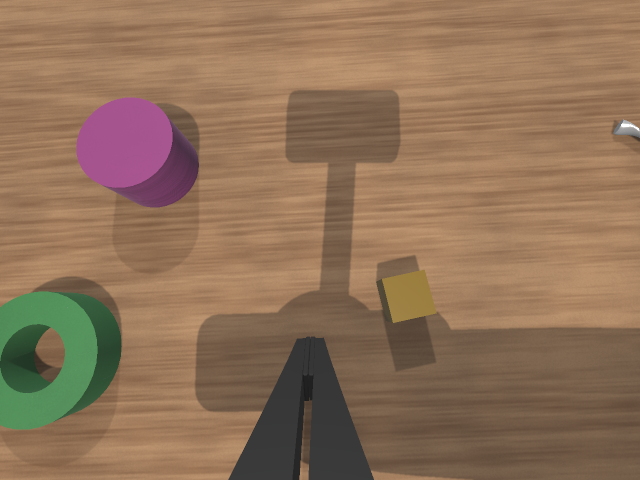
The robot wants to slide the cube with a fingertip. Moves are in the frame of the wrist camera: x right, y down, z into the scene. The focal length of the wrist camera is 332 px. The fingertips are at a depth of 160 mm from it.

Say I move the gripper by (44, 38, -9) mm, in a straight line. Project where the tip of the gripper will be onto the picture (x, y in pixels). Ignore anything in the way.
(407, 439)

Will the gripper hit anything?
No.

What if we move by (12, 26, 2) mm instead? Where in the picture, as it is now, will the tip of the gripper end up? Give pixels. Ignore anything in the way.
(335, 400)

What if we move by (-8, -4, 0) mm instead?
(295, 339)

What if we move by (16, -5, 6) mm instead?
(342, 334)
